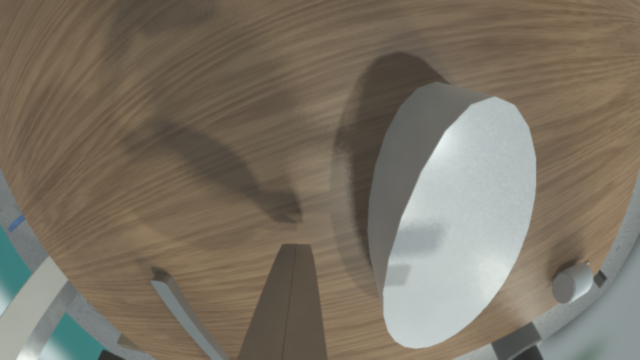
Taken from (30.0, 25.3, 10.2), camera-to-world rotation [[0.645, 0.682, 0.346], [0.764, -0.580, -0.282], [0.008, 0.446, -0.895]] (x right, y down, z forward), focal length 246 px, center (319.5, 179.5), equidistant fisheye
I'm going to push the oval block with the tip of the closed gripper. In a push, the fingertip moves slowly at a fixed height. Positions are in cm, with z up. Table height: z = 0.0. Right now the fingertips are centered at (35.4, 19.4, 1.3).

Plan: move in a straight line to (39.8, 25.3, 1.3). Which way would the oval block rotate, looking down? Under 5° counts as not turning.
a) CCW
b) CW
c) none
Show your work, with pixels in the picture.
The push goes from (296, 247) to (442, 234).
In the picture, it goes mostly right.
The center of mass is at (442, 245). Projected to the push's height, it's at (437, 236).
The push's line passes through the center of mass.
Pushing right, through the center of mass, slides it with almost no turn.
Answer: c

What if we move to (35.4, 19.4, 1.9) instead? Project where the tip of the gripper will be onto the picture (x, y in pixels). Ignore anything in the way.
(295, 256)

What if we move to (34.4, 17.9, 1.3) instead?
(260, 249)
